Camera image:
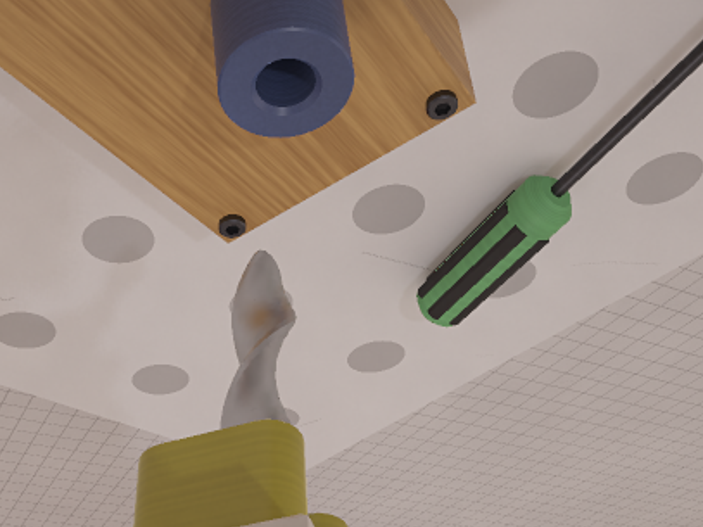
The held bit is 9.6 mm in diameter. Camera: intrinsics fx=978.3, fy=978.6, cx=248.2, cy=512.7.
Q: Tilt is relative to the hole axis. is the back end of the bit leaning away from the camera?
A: no
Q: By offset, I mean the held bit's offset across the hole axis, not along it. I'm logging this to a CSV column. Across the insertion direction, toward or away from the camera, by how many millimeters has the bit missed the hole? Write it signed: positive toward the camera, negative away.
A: 4
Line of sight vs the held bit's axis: 35°
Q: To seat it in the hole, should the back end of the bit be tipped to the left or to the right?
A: right
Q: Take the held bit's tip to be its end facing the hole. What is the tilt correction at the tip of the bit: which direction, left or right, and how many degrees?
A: Left, 5°
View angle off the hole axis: 43°
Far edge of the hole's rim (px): [288, 110]
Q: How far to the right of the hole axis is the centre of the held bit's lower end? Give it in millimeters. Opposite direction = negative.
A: -7
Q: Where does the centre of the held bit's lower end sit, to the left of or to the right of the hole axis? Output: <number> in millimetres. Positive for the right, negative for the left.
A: -7
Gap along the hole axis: 42 mm
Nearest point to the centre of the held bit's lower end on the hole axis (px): [311, 286]
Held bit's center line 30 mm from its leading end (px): [257, 409]
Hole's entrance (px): [286, 87]
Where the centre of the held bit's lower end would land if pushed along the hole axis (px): [246, 74]
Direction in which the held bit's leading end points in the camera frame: [0.05, -0.75, 0.66]
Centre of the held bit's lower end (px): [267, 276]
